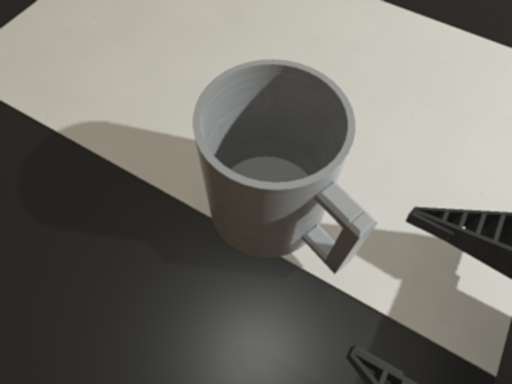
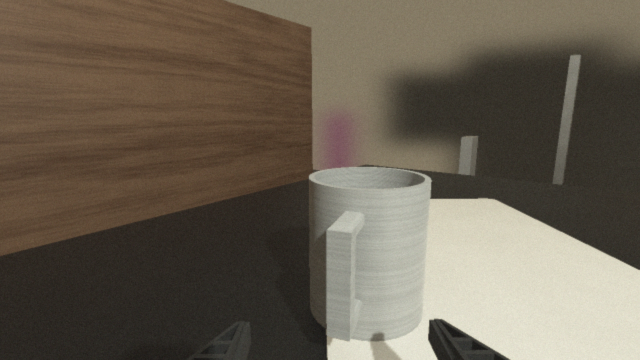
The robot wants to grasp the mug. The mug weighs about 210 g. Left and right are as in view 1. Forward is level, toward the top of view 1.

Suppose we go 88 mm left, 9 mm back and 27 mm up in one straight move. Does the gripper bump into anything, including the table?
Yes.
